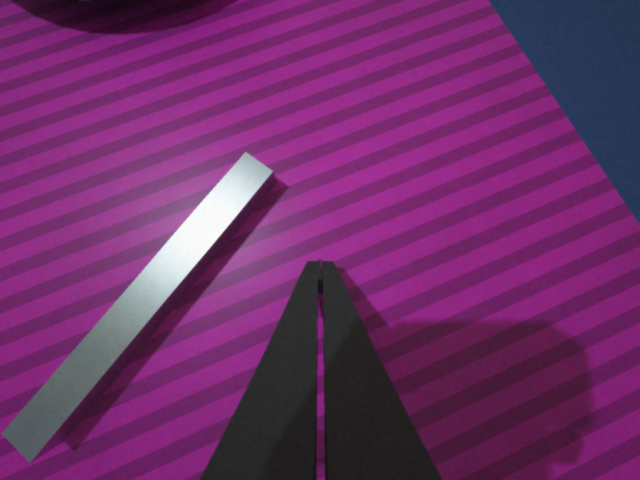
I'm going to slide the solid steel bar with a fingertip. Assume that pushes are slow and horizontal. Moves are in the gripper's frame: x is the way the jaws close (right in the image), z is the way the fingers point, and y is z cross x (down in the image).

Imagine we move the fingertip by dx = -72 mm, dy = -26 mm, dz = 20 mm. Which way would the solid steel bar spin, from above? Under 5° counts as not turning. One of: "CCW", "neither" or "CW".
CCW

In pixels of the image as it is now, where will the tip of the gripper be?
(171, 198)

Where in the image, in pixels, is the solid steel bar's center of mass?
(159, 289)

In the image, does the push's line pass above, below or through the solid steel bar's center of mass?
Above it
